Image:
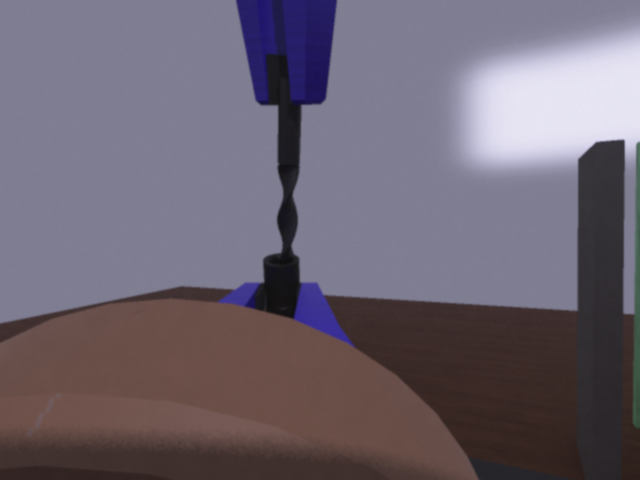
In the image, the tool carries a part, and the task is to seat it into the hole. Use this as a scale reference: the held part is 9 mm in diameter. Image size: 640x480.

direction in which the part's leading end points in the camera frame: [-0.05, 0.94, 0.35]
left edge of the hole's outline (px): [270, 259]
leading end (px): [286, 256]
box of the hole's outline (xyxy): [270, 255, 292, 263]
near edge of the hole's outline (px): [281, 263]
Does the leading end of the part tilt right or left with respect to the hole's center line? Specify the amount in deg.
2.7° left
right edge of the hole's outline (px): [292, 259]
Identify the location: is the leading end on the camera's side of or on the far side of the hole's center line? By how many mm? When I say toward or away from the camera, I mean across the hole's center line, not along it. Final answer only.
2.4 mm to the far side
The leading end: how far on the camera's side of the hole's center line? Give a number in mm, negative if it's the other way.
-2.4
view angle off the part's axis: 67.1°
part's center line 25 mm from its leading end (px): [287, 201]
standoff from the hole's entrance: 0.3 mm
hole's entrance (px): [281, 259]
